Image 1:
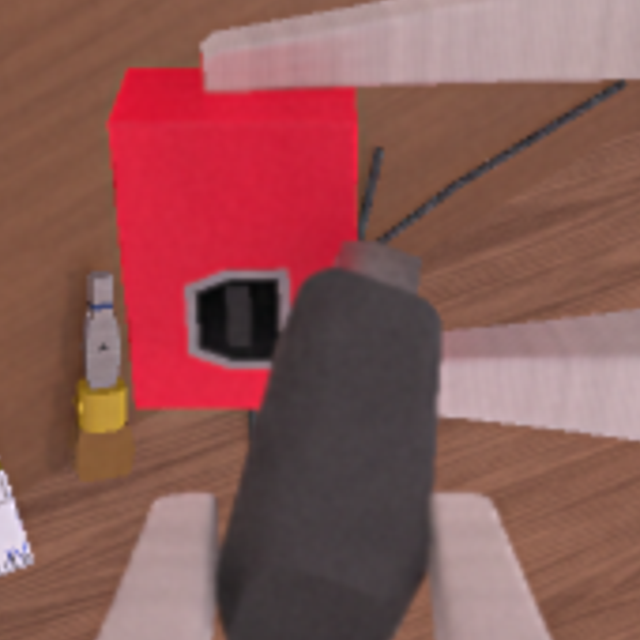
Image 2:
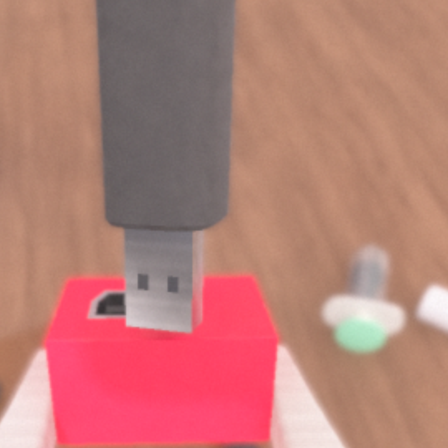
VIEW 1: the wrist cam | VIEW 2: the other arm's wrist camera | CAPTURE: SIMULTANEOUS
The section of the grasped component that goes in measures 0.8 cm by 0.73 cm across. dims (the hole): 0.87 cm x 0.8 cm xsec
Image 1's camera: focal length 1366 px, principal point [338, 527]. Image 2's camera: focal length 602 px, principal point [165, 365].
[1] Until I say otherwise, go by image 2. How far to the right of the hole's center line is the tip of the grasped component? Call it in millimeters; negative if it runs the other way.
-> 5.2

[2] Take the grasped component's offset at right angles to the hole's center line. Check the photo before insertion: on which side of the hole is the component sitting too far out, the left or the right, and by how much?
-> The right, 5.2 mm

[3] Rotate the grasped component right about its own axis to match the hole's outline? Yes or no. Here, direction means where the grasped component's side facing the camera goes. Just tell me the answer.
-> yes

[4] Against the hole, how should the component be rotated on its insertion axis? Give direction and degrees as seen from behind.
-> Anticlockwise 20°

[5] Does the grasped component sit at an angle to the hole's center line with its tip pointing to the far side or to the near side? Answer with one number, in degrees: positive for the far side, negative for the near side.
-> -6

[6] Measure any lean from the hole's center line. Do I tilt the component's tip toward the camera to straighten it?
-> No.

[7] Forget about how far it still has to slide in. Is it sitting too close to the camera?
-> Yes

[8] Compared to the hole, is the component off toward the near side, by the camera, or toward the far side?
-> Toward the near side, 12.5 mm.

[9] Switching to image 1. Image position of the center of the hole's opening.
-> [238, 320]

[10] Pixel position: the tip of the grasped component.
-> [368, 280]

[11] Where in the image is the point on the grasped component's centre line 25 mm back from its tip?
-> [345, 419]

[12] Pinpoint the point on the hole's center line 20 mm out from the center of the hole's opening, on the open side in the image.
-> [227, 430]

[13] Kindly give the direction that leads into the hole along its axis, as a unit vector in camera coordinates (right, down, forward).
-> [-0.01, -0.59, 0.81]

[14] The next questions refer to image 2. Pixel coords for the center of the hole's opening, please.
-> [128, 303]

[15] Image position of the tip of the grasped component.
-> [168, 321]

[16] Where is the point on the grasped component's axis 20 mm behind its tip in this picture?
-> [167, 145]

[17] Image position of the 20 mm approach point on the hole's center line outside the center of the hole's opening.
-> [121, 155]

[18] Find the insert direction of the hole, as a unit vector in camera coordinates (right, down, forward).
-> [0.01, 0.88, 0.48]

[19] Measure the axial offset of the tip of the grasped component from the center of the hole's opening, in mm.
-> 2.8

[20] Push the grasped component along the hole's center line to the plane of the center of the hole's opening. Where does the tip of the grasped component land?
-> [168, 342]

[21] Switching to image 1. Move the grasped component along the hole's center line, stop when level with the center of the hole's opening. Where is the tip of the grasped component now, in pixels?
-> [367, 267]

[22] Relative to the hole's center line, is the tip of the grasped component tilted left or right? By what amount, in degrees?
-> 6 degrees right

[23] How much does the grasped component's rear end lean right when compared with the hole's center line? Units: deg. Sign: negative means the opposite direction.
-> -6

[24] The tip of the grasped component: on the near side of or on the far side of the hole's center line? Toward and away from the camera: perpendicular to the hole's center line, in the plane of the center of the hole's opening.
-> near side

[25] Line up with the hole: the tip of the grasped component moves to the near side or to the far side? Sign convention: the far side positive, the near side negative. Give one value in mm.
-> 5.9

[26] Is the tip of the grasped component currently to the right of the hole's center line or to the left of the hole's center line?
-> right
